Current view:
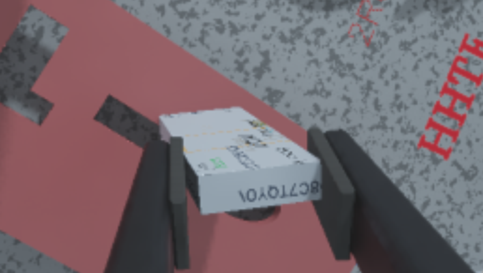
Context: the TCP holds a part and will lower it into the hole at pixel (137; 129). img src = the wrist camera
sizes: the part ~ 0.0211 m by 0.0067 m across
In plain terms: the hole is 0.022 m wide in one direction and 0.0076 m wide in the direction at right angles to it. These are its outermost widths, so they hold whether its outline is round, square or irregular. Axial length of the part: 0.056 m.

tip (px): (200, 124)
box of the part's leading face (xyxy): [158, 107, 240, 141]
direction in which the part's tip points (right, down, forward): [-0.14, -0.17, 0.98]
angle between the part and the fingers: 15°

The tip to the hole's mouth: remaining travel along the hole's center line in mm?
Can't tell exactly from nearly end-on: probably 0 to 13 mm. A side view would settle it.
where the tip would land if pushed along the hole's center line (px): (199, 123)

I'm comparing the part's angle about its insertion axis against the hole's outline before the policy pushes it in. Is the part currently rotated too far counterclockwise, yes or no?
Yes.

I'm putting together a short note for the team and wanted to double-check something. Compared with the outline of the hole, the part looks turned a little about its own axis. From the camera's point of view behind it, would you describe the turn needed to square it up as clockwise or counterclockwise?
Clockwise

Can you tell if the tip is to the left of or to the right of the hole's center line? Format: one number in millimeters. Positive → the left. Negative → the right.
-16.2

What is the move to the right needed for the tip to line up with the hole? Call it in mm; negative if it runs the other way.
-16.2

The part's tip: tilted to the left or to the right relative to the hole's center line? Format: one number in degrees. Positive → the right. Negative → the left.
+4

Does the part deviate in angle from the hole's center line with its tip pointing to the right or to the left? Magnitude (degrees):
right, 4°

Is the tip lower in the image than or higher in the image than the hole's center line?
higher

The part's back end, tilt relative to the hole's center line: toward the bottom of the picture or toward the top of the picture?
down

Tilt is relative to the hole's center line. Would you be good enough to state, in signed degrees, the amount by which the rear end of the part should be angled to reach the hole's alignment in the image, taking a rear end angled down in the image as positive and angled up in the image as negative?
-5°
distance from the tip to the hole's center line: 16.2 mm
